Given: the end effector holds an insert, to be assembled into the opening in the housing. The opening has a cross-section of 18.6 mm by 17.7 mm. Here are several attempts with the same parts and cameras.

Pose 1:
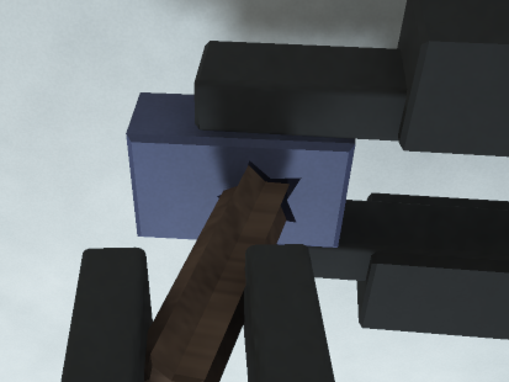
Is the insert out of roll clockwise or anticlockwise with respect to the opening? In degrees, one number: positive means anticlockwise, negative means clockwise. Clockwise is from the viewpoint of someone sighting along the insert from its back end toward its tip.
0

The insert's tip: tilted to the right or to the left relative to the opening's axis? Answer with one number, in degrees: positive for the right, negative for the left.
13

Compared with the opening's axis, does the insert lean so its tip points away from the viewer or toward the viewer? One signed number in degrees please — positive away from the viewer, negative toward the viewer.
-2

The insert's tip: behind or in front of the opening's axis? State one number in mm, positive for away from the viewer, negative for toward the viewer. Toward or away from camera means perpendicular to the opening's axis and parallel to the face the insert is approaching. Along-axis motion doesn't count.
-2.1

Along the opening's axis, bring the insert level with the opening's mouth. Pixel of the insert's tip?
[260, 190]

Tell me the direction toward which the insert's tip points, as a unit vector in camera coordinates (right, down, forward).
[0.32, -0.71, 0.62]

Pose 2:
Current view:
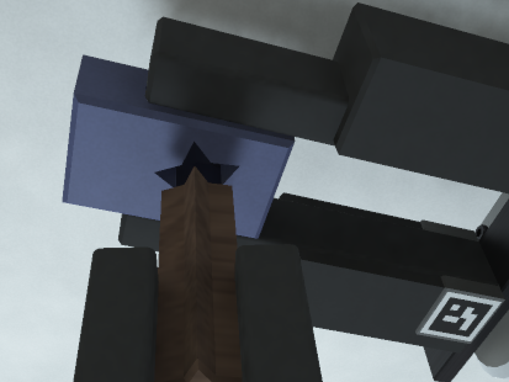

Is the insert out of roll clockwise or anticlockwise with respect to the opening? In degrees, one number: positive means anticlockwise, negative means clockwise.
0

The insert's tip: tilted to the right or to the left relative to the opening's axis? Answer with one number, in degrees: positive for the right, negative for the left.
0

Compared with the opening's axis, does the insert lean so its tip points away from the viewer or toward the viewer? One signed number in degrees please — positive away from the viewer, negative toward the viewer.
0

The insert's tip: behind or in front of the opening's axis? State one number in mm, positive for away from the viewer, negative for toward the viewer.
0.0

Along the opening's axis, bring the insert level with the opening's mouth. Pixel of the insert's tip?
[197, 181]

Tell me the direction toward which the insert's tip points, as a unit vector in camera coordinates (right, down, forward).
[-0.02, -0.73, 0.69]
